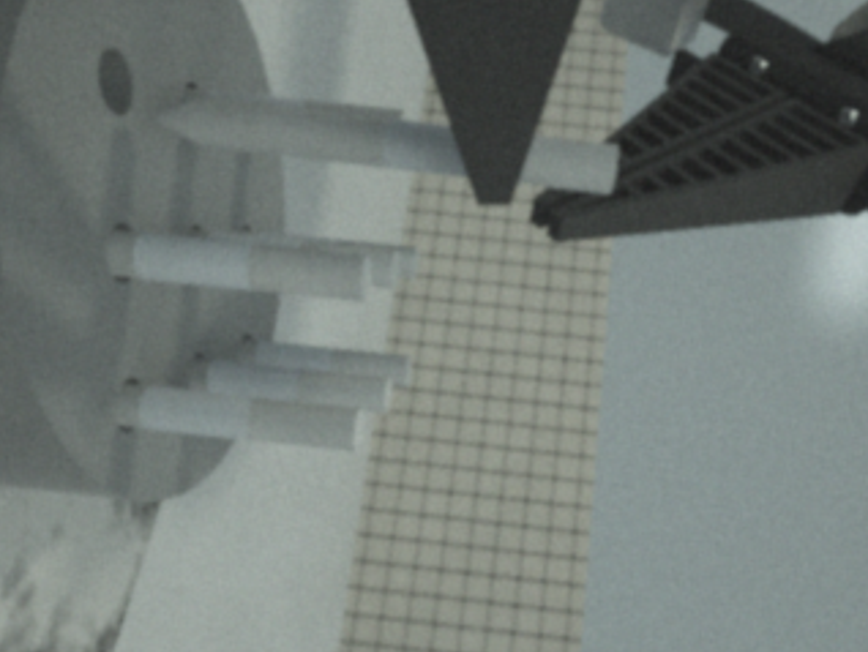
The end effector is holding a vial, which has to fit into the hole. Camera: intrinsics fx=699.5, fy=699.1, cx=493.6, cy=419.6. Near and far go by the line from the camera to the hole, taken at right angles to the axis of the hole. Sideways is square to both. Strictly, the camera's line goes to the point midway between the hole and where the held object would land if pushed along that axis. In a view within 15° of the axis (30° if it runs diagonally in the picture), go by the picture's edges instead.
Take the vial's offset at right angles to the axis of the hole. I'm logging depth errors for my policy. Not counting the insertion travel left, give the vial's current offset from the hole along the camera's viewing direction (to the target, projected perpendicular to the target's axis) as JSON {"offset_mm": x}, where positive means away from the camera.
{"offset_mm": 3}
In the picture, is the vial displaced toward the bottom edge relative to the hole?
Yes
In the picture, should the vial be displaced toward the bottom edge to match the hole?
No
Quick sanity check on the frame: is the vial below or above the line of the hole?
Below
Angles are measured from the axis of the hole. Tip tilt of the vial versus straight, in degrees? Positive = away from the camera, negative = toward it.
-2°
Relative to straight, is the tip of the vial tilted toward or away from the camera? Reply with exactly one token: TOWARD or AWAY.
TOWARD
